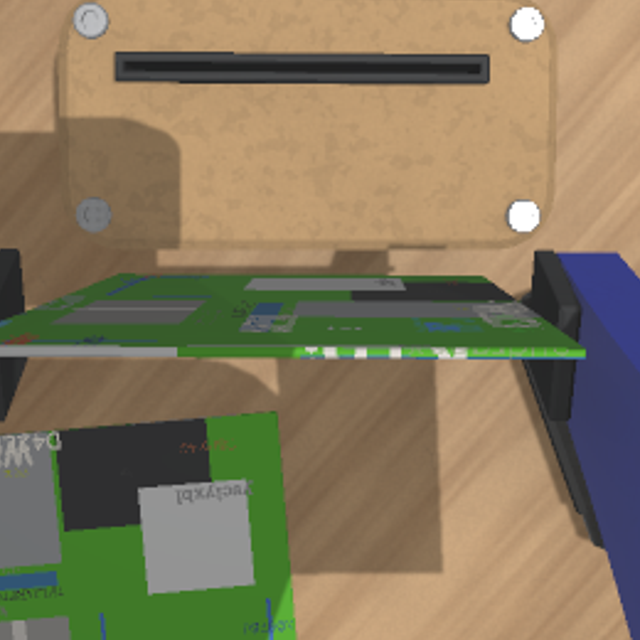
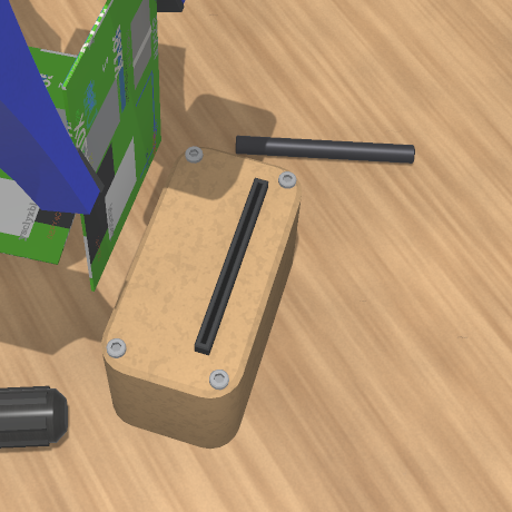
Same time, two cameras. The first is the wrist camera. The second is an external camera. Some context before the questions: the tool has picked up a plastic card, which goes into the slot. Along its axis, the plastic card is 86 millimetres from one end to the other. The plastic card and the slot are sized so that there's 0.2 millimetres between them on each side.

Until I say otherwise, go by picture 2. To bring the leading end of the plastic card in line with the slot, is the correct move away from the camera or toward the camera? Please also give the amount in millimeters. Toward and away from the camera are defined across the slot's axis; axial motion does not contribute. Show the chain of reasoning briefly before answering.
Tip at [127, 212], slot at [233, 259]
Gap along the axis ≈ 8.9 mm
Pushed straight in, it lands at [129, 228]
Its miss has a component of 36.1 px away from the camera
Scale that way ≈ 3.04 px/mm
Offset = 36.1 / 3.04 = 11.9 mm
Answer: 11.9 mm toward
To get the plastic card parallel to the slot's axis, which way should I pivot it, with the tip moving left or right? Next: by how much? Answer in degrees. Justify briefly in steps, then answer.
Tip at [127, 212]
50 mm back along its center line: [118, 100]
If it were straight, that would be at [115, 108]
The difference has a component of 4.0 px right
At about 4.07 px/mm, that's 4.0 / 4.07 = 1.0 mm
Its rear end leans asin(1.0 / 50) = 1° that way, so its tip points left
Answer: 1° right
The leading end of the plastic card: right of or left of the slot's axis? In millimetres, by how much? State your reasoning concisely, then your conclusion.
Tip at [127, 212], slot at [233, 259]
Gap along the axis ≈ 8.9 mm
Pushed straight in, it lands at [129, 228]
Its miss has a component of 101.5 px left
Scale that way ≈ 3.47 px/mm
Offset = 101.5 / 3.47 = 29.3 mm
Answer: 29.3 mm left
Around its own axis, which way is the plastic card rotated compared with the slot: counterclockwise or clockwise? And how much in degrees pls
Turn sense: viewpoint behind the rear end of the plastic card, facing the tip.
0°
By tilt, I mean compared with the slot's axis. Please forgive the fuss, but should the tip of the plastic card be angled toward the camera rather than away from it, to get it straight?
No
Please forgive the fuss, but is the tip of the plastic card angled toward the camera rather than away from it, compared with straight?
Yes
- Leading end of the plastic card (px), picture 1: [300, 277]
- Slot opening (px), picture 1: [303, 67]
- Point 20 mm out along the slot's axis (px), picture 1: [305, 54]
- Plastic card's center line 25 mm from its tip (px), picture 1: [293, 291]
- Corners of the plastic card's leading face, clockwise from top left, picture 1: [128, 273], [473, 275], [473, 281], [128, 279]
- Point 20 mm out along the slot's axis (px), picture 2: [234, 224]
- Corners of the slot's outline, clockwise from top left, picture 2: [257, 184], [261, 185], [206, 340], [201, 339]
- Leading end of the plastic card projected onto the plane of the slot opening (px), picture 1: [299, 273]
